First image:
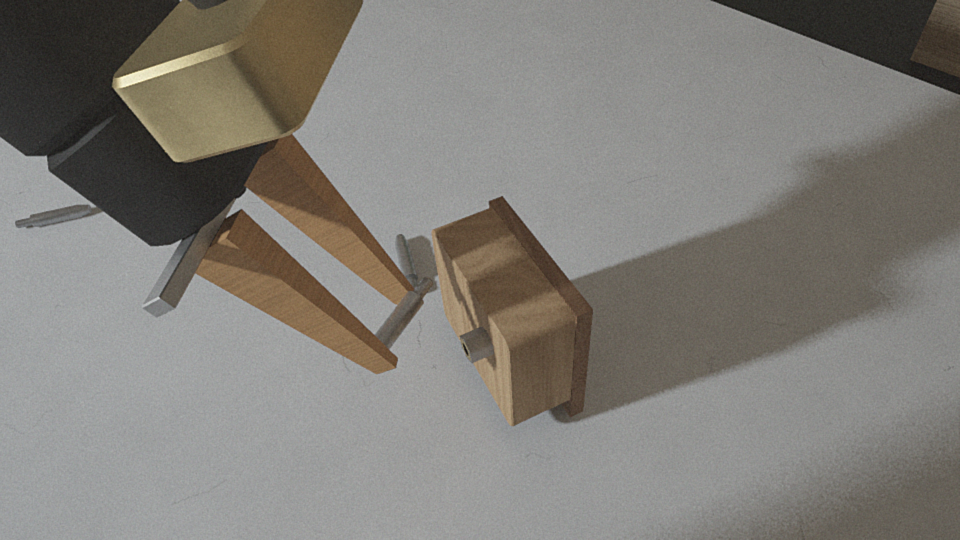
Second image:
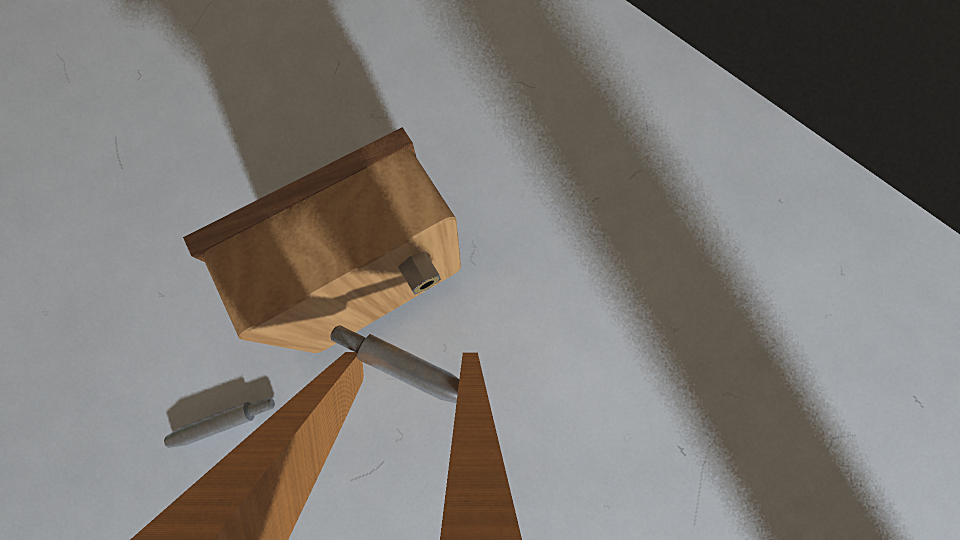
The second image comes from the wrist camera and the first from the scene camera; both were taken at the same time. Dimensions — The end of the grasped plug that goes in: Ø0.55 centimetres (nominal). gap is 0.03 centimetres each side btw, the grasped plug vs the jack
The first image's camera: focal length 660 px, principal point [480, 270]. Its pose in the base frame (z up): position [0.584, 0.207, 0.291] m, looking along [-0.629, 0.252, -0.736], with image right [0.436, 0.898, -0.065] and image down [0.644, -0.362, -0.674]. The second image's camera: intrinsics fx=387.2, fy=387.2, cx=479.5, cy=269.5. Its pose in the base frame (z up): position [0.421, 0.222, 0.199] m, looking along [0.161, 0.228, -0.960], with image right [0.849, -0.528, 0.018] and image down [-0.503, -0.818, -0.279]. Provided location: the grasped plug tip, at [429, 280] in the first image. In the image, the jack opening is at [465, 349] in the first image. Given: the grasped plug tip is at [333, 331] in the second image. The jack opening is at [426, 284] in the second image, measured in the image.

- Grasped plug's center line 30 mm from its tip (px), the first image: [390, 330]
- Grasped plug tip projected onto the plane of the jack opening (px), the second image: [332, 328]
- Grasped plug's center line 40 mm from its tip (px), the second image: [444, 385]
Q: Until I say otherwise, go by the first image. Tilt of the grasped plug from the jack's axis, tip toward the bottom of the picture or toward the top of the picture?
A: Up
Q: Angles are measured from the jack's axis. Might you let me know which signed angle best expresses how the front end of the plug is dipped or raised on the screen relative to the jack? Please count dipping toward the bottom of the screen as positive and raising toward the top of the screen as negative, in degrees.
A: -29°
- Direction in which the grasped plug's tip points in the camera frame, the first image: [0.51, -0.70, 0.50]
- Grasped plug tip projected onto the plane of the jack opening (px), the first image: [431, 279]
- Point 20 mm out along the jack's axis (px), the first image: [422, 368]
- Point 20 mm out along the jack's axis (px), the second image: [454, 331]
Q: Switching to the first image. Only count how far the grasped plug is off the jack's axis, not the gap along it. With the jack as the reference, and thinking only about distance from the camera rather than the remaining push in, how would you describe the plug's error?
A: Further from the camera than the target
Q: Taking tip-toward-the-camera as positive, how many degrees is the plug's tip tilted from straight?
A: -18 degrees
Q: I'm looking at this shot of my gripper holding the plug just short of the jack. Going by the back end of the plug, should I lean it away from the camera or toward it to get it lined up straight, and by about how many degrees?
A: Away from the camera, 18°
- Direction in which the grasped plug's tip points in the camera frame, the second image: [-0.90, -0.43, 0.03]
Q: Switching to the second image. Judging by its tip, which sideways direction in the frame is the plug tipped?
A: Left
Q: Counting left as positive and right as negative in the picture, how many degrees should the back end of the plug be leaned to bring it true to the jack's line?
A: 33°
